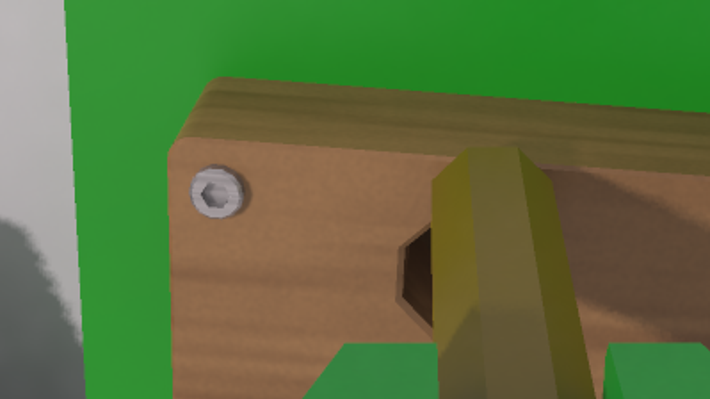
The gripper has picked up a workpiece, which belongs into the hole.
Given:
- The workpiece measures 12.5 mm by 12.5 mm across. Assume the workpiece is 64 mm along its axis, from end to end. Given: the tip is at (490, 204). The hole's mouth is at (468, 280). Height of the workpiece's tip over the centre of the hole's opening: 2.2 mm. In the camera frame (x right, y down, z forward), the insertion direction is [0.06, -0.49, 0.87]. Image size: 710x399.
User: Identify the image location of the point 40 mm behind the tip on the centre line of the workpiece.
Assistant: (511, 392)
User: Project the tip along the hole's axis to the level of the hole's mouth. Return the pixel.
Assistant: (491, 196)
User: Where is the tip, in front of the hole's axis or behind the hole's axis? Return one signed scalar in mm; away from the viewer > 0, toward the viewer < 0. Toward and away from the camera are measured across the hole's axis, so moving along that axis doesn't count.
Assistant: -10
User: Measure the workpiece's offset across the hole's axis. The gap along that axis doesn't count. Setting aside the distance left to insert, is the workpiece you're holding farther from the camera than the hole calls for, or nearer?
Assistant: Nearer
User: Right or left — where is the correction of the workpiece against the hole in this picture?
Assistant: Left
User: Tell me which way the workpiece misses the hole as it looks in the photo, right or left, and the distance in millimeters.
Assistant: Right, 2 millimeters
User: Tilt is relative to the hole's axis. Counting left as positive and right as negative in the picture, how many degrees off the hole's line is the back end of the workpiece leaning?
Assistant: -3.3°
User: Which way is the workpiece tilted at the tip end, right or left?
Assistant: Left
